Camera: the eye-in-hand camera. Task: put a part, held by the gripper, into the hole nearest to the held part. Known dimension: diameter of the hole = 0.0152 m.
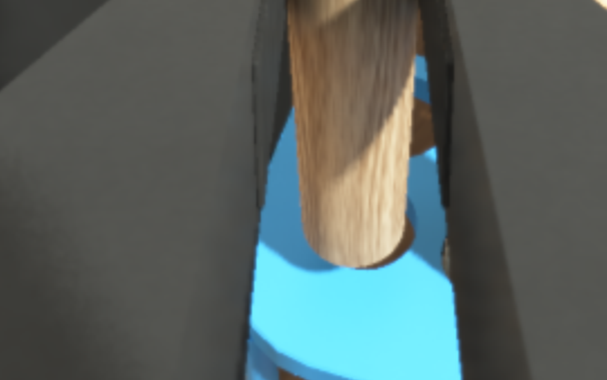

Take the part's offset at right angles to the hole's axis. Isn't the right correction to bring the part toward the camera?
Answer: No
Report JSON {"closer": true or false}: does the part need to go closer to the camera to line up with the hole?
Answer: {"closer": false}
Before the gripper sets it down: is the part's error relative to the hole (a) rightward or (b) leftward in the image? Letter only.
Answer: b
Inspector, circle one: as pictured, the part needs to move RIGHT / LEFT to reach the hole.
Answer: Right
